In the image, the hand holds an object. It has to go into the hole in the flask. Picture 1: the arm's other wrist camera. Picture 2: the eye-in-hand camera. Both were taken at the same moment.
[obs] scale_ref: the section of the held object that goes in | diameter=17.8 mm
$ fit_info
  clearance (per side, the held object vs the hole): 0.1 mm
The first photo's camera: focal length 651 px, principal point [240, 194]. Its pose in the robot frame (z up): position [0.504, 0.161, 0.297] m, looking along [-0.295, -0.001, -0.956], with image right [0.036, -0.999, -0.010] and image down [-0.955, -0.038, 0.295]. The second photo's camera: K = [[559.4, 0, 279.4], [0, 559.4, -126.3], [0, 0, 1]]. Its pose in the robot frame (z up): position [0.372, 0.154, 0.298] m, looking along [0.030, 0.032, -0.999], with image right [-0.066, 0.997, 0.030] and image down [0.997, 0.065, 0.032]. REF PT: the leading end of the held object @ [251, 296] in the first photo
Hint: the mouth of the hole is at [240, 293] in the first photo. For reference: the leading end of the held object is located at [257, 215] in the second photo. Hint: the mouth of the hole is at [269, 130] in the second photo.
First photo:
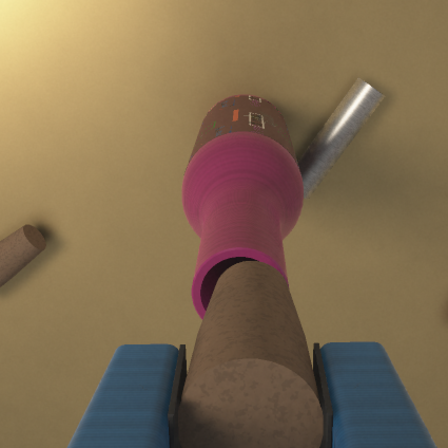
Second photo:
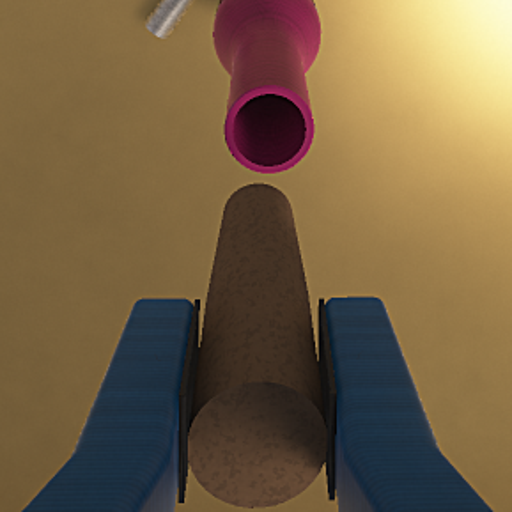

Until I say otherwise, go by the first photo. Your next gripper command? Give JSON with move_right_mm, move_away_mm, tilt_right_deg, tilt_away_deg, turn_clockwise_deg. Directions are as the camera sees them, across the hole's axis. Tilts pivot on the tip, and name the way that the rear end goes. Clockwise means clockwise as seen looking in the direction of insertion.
{"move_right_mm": -2.4, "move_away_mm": 8.8, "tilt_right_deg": 1, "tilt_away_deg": 4, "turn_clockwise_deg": 0}
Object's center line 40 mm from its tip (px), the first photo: [250, 411]
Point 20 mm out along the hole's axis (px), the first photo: [239, 338]
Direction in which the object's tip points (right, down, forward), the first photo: [0.02, -0.23, 0.97]
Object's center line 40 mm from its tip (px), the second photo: [257, 419]
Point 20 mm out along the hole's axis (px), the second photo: [270, 177]
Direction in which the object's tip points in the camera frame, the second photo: [-0.04, -0.10, 0.99]
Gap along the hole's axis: 19.3 mm
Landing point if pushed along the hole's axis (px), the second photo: [258, 165]
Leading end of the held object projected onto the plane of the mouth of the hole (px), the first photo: [251, 257]
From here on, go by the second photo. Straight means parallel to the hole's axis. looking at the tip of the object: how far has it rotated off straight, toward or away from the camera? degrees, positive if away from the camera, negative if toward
-4°
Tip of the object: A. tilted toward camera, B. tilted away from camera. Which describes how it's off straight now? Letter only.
A
